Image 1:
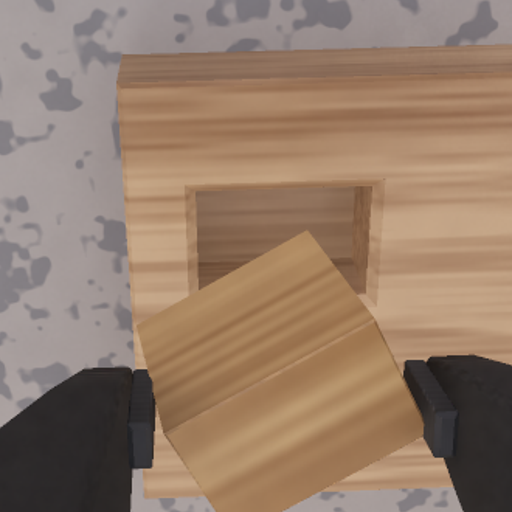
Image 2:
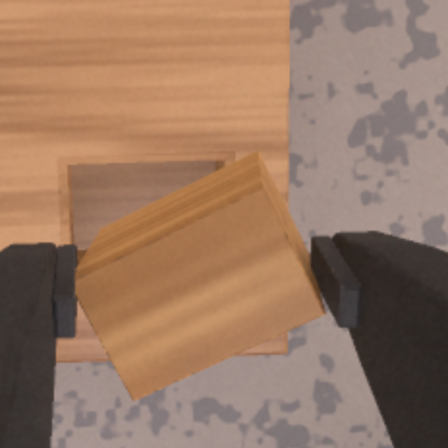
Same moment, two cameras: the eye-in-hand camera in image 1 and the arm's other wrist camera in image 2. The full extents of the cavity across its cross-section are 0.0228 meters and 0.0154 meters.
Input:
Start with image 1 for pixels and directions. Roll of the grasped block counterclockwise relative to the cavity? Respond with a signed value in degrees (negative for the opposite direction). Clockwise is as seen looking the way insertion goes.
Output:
+26
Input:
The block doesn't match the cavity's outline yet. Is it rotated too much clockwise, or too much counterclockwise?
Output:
It's rotated too much counterclockwise.
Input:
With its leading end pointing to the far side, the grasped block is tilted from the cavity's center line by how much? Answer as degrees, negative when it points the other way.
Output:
0
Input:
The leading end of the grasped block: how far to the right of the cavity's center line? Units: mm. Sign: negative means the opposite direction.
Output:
-6.1
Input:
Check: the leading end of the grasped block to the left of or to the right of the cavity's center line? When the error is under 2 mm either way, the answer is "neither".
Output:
left
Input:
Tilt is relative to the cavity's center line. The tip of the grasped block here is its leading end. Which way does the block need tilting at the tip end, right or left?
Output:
Right
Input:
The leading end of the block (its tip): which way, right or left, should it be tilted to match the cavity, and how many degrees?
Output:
Right, 8°
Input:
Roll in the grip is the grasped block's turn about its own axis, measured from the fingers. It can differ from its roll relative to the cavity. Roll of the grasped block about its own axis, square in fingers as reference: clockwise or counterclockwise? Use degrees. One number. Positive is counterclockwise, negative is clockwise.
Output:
+26
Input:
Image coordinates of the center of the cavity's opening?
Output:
(284, 248)
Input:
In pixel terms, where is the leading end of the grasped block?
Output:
(248, 326)
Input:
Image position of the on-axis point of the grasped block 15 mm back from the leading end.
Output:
(279, 389)
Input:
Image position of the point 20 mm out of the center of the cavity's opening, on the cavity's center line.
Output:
(301, 316)
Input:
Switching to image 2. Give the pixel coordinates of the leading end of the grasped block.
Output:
(204, 240)
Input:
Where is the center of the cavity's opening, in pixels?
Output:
(147, 216)
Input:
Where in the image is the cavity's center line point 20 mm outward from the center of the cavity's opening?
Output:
(155, 246)
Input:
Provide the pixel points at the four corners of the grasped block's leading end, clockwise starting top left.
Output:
(101, 228), (257, 149), (309, 252), (153, 325)
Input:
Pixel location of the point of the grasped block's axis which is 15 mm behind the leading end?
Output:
(199, 274)
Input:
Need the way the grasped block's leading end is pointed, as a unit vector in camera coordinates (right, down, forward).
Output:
[0.11, -0.24, 0.96]
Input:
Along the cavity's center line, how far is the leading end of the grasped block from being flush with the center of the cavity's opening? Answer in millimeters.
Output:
20.7 mm
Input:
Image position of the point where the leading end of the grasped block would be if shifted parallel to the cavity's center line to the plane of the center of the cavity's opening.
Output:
(189, 210)
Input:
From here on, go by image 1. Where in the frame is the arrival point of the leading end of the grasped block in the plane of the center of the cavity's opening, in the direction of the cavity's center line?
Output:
(238, 254)
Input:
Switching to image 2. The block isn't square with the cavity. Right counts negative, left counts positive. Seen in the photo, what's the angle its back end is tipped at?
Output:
8°
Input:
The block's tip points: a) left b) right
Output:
b
